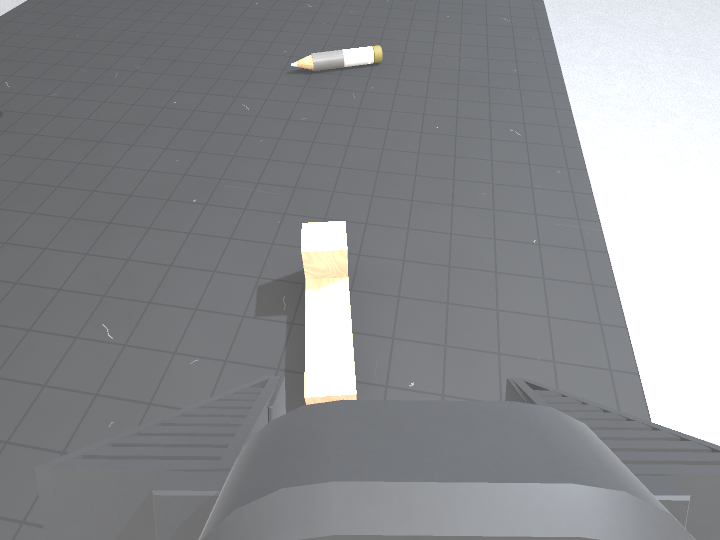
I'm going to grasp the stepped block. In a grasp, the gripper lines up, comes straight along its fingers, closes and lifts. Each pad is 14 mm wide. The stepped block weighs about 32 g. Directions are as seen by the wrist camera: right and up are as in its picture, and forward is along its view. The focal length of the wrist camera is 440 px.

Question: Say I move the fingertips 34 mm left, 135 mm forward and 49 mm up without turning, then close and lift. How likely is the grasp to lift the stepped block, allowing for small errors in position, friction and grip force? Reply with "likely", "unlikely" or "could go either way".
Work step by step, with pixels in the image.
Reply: Open fingertips: [266, 249] and [372, 250]
Their height above the table: 26 mm
Way in: clear.
The fingers overlap it by 20 mm from their tips.
Width at the pads: 27 mm
Once gripped, the pads press on it head-on.
Weight: about 32 g
Center of mass: [327, 303]
The pads can hold that.
Answer: likely
